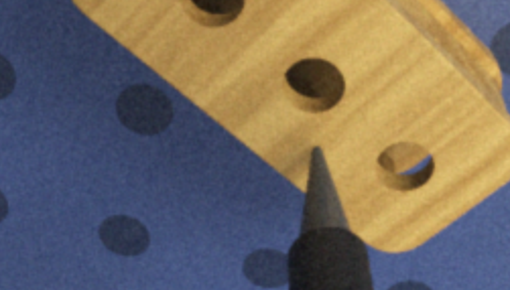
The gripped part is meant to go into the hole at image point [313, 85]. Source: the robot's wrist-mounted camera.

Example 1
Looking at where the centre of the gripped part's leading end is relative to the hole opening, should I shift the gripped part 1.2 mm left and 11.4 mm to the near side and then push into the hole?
Not yet. Tilt the gripped part's back end 5° left, pivoting on its tip. Then make that move, and push it straight in.
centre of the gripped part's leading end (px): (317, 150)
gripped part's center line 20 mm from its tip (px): (325, 230)
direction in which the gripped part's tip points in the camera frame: [-0.09, -0.64, 0.77]
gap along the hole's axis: 0.2 mm
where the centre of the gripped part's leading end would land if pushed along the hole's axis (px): (317, 149)
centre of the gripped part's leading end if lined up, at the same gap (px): (313, 86)
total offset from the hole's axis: 11.5 mm
